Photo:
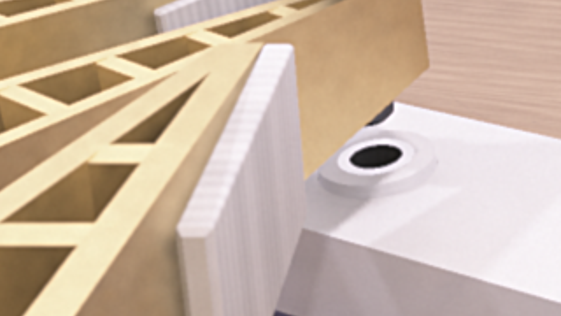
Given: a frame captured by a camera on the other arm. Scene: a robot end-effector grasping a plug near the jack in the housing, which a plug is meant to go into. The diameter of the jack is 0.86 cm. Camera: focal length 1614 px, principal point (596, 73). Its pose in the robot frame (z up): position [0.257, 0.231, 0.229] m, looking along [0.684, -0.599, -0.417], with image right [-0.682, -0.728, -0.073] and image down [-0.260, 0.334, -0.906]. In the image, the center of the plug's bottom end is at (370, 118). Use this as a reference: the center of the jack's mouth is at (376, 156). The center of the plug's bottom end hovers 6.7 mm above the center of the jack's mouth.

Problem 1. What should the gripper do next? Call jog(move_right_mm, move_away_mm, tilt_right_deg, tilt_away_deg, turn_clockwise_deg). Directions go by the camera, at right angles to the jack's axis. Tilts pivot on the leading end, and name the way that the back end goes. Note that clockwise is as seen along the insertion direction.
jog(0.1, 0.0, 0, 0, 0)
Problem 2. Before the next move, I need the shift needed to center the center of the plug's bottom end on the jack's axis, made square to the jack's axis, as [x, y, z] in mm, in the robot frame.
[-0.1, 0.0, 0.0]
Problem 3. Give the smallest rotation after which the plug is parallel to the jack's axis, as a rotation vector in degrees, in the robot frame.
[0, 0, 0]
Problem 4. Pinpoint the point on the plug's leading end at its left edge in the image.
(352, 121)
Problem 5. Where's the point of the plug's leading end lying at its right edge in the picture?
(387, 116)
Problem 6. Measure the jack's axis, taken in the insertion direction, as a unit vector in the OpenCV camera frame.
[0.07, 0.91, 0.42]
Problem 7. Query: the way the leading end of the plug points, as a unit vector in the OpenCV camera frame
[0.07, 0.91, 0.42]
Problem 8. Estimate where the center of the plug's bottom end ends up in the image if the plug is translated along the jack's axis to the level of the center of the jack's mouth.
(375, 156)
